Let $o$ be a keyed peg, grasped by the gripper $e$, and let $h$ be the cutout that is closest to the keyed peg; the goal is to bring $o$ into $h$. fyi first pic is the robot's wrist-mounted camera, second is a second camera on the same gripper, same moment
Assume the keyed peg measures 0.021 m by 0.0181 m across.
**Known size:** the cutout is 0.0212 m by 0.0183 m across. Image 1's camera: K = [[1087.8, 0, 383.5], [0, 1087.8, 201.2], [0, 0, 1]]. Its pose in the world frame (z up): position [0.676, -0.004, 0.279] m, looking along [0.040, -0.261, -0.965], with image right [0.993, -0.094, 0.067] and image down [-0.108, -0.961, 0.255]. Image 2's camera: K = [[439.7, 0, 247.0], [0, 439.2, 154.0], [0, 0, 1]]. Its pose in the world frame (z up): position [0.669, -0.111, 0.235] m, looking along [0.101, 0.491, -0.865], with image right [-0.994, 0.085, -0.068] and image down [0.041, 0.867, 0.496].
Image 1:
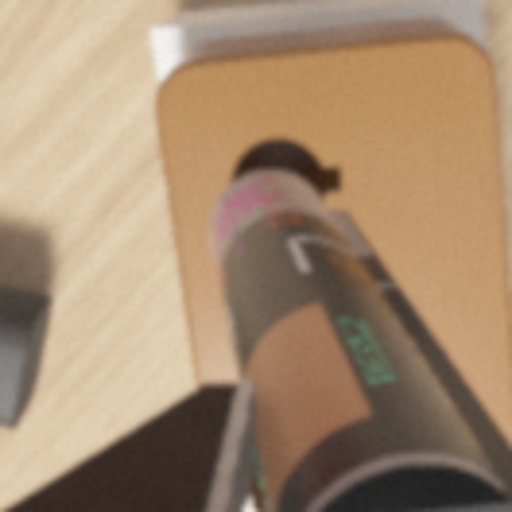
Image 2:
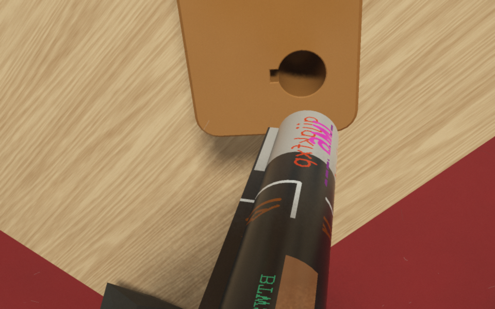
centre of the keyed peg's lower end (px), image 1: (268, 228)
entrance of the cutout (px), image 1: (278, 184)
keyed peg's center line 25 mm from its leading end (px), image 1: (289, 278)
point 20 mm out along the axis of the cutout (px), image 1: (275, 212)
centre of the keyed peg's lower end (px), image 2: (307, 138)
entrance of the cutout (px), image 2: (301, 74)
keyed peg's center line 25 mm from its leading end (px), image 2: (298, 184)
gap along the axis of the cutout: 44.1 mm
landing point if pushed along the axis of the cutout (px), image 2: (301, 84)
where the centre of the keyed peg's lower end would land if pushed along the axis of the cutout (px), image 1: (276, 164)

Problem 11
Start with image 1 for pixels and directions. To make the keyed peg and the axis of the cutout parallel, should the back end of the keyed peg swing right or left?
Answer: left

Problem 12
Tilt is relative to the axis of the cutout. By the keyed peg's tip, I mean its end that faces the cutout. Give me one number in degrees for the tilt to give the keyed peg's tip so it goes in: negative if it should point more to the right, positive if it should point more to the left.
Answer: -8°

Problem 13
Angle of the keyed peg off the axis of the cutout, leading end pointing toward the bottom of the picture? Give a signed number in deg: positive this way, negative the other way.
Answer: 0

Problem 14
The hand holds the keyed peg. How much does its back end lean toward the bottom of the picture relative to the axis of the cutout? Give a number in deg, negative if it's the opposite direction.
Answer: 0

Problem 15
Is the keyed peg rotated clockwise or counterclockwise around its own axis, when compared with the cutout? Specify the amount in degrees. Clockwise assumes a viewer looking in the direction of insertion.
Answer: clockwise, 5°

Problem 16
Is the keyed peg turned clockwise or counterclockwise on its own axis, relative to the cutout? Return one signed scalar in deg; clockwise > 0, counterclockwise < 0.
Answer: 5

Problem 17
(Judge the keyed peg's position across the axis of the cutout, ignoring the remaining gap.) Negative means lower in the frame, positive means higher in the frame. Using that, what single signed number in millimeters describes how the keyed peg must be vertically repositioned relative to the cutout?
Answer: -4.1 mm

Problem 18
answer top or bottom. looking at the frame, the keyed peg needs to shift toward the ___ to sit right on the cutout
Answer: bottom
